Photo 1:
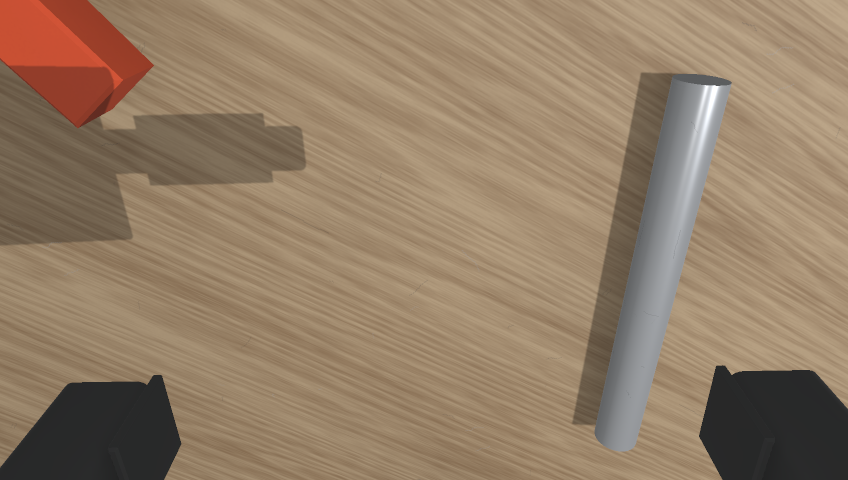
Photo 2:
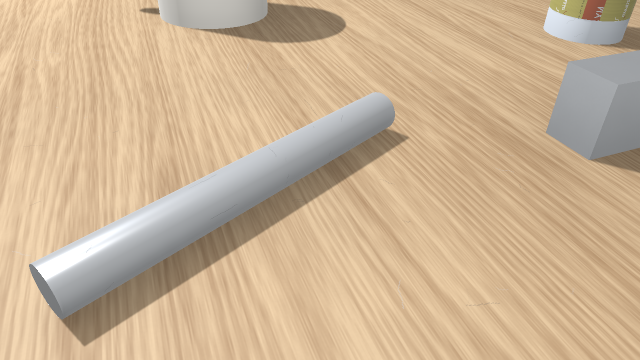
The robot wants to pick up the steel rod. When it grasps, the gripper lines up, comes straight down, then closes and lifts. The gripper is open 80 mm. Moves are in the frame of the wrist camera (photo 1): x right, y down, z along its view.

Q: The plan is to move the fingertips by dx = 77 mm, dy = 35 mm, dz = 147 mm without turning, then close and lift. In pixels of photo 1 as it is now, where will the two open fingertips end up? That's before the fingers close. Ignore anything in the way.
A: [522, 392] and [725, 389]

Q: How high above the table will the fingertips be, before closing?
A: 7 mm

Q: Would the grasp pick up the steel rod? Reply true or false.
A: true

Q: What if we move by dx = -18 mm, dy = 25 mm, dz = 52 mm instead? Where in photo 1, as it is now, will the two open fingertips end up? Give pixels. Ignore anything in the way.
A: [188, 452] and [526, 447]

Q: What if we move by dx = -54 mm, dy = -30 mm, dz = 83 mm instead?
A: [104, 225] and [380, 219]

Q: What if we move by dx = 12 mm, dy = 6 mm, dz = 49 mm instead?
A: [310, 375] and [656, 369]

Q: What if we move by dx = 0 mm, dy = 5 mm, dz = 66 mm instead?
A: [279, 355] and [585, 350]

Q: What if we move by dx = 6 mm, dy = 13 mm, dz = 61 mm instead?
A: [298, 393] and [616, 388]

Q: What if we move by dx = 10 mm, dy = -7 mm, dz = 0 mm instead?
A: [241, 366] and [776, 356]

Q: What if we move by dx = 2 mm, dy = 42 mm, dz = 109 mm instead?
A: [315, 443] and [556, 439]
